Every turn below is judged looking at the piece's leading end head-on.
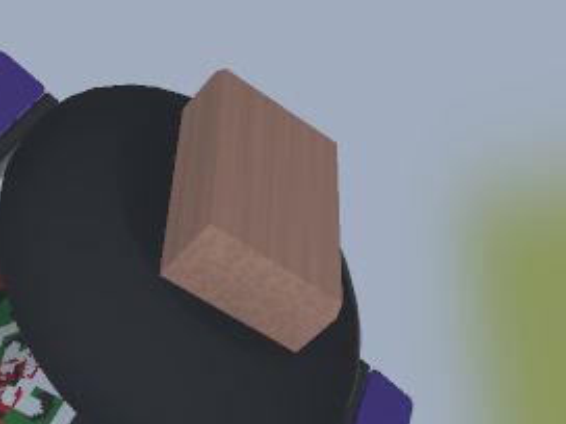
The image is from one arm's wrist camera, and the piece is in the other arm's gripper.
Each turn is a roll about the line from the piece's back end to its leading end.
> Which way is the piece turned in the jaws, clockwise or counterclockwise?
counterclockwise

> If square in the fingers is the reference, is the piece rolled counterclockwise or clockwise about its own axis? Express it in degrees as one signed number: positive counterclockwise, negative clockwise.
16
